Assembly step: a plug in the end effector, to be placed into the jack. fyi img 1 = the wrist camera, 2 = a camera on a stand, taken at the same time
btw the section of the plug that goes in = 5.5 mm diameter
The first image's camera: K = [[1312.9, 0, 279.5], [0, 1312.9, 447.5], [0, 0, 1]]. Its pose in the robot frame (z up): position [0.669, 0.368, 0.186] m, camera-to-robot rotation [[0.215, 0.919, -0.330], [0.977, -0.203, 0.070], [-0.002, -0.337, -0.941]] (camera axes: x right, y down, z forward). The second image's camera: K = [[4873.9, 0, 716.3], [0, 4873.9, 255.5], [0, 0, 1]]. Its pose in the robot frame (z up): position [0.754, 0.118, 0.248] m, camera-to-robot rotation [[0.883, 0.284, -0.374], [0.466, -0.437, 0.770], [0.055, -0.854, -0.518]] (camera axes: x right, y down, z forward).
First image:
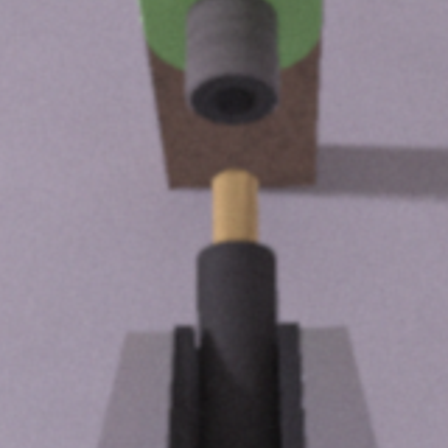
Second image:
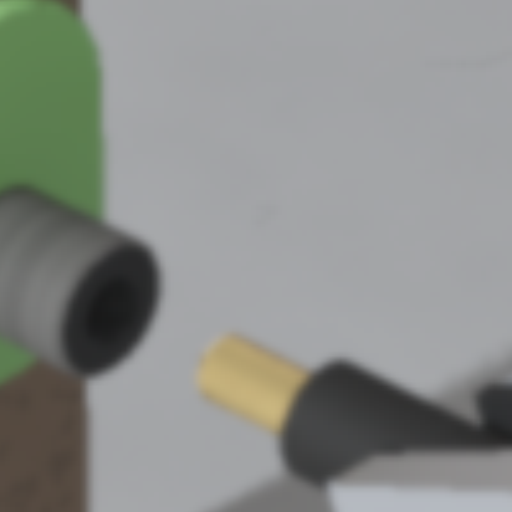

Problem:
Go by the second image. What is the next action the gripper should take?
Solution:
It's lined up and straight, so slide it straight in.
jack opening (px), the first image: (233, 100)
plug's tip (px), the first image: (235, 177)
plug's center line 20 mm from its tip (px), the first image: (237, 328)
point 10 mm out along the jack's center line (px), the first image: (234, 170)
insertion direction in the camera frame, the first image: [-0.03, -0.94, 0.34]
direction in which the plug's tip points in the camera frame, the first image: [-0.03, -0.94, 0.34]
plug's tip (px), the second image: (215, 363)
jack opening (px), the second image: (111, 310)
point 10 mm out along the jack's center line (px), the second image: (206, 358)
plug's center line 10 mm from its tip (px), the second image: (312, 413)
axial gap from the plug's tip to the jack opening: 10.9 mm
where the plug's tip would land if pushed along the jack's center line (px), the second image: (112, 310)
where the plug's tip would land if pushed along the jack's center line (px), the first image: (233, 100)
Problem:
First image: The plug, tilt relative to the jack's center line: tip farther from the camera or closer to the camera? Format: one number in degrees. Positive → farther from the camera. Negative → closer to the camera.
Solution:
0
